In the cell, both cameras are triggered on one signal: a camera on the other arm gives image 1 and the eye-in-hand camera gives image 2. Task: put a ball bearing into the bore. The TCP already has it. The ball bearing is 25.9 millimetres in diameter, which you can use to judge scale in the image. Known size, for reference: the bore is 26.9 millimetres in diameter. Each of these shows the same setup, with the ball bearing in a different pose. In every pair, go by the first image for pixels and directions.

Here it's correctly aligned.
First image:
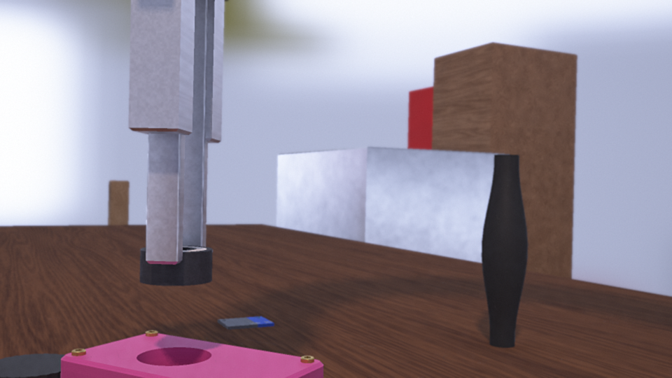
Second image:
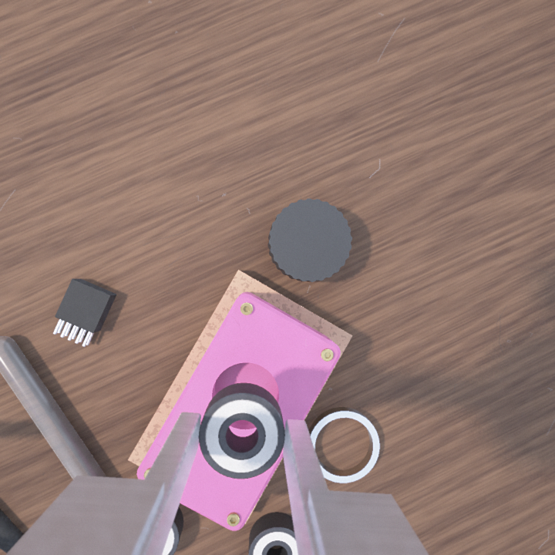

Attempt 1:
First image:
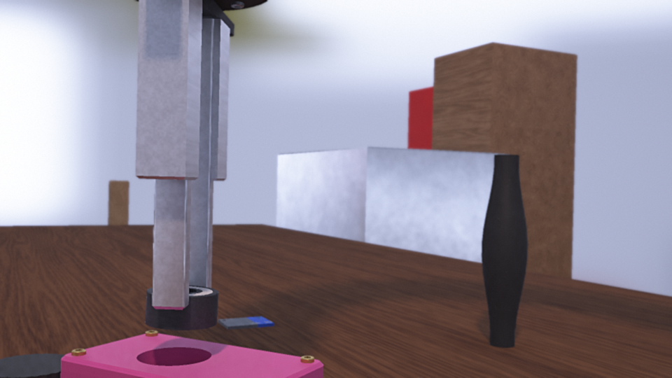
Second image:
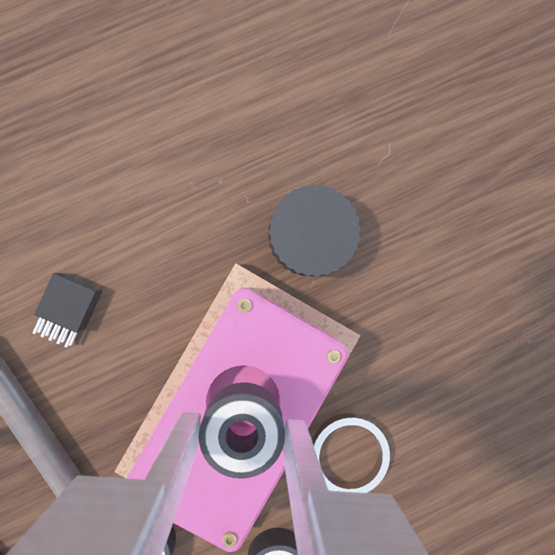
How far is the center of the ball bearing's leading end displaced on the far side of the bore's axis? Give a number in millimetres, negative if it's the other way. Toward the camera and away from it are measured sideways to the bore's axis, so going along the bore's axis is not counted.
0.0
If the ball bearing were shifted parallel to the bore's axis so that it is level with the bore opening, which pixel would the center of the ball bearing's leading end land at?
(180, 355)

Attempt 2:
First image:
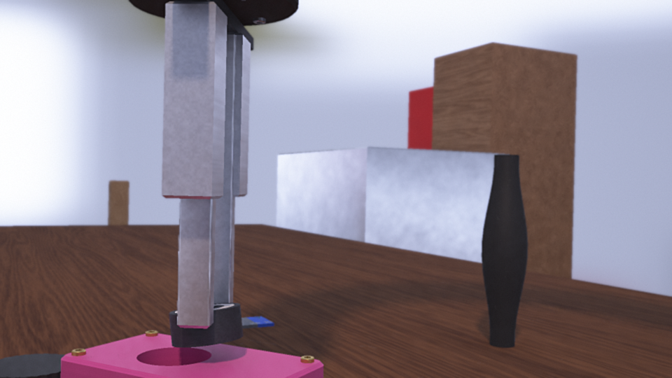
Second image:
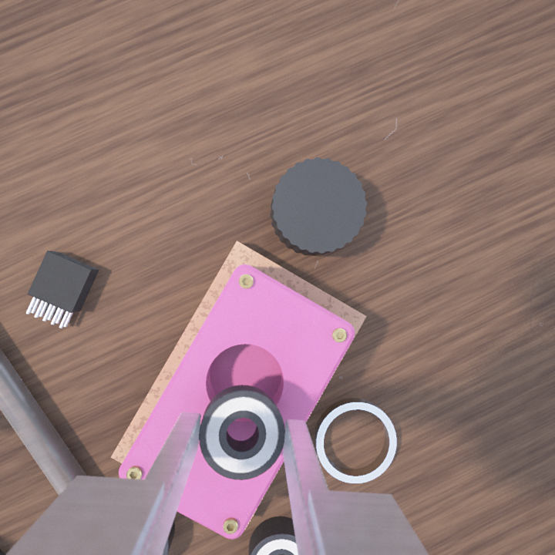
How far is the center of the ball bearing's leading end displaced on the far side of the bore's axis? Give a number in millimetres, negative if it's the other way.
-3.1
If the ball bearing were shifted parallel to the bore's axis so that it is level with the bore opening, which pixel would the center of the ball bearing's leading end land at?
(207, 357)

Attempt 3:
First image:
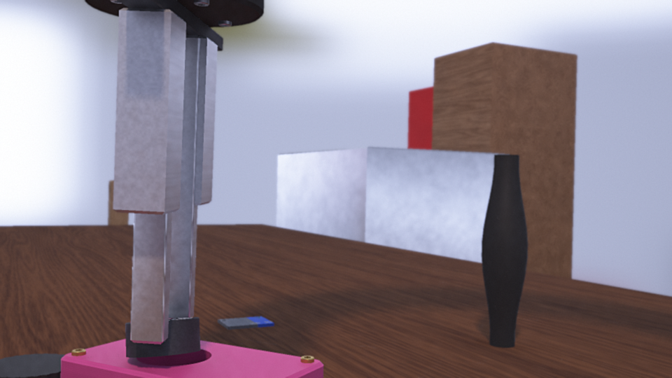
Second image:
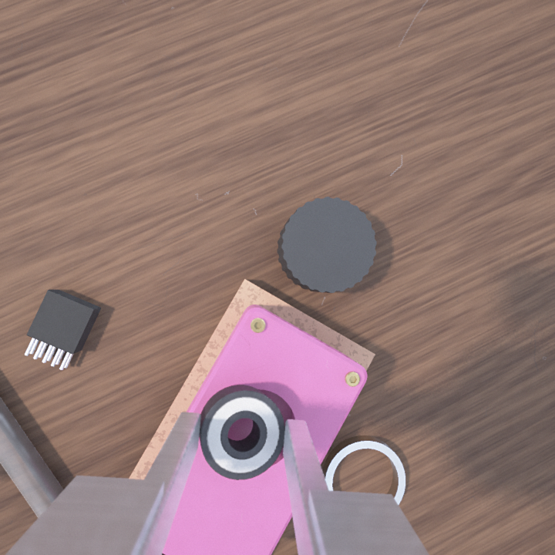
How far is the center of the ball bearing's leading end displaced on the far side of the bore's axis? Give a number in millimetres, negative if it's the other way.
-5.5
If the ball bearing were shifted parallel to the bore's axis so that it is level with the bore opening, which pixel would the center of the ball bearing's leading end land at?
(163, 360)

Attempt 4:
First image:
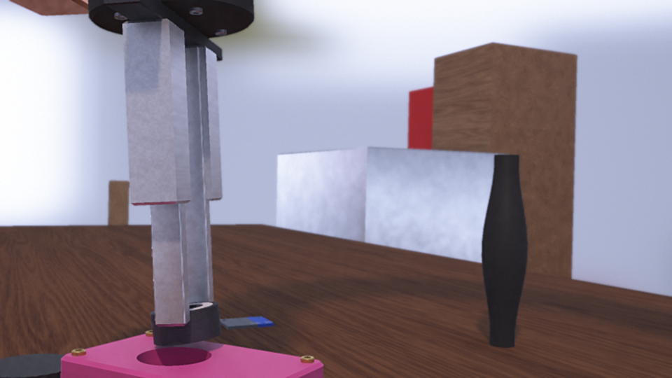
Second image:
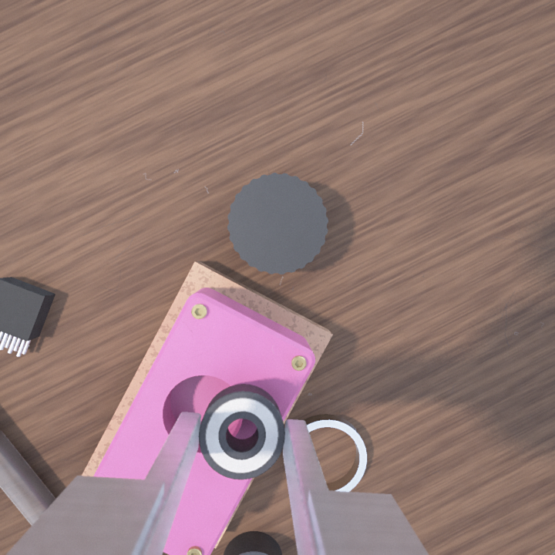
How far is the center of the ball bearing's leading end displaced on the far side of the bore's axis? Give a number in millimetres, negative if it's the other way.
12.7
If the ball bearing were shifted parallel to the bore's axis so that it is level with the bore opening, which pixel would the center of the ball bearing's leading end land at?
(187, 347)
